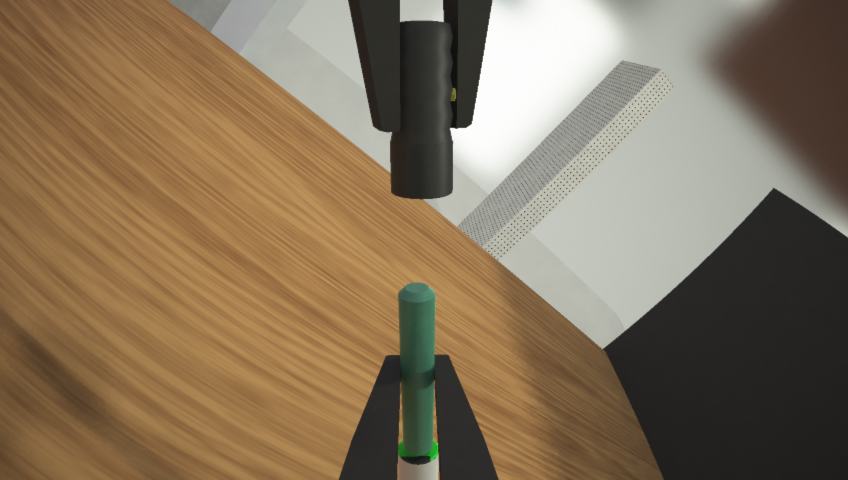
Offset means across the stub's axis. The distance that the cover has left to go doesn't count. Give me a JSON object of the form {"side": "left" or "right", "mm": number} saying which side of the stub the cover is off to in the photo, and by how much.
{"side": "right", "mm": 1}
